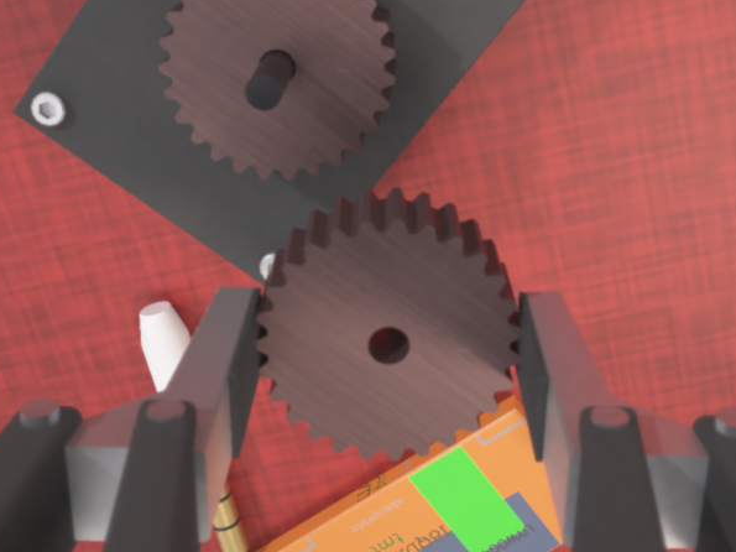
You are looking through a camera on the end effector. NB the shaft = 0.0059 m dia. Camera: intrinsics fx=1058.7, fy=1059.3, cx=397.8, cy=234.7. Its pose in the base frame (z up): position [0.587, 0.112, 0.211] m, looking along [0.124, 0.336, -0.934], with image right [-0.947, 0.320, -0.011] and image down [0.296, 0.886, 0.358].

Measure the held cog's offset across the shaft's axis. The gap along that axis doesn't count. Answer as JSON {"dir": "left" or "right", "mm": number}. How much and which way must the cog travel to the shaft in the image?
{"dir": "left", "mm": 27}

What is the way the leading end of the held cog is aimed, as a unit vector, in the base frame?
[0.03, -0.01, -1.00]

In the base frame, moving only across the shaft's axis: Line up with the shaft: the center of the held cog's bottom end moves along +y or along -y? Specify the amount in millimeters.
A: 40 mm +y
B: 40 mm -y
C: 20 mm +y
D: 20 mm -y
B

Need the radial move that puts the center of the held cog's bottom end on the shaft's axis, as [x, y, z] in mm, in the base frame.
[7.2, -40.1, 0.0]

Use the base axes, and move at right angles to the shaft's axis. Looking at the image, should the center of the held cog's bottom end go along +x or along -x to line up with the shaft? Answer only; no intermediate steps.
+x

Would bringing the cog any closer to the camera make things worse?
No

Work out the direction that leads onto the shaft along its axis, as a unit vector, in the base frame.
[0.00, 0.00, -1.00]
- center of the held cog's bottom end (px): (387, 304)
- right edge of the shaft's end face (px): (281, 96)
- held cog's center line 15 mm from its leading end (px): (388, 344)
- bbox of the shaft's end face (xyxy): [244, 74, 281, 110]
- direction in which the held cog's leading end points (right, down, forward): [-0.02, -0.36, 0.93]
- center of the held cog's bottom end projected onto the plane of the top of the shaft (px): (388, 298)
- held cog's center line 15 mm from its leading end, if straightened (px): (385, 344)
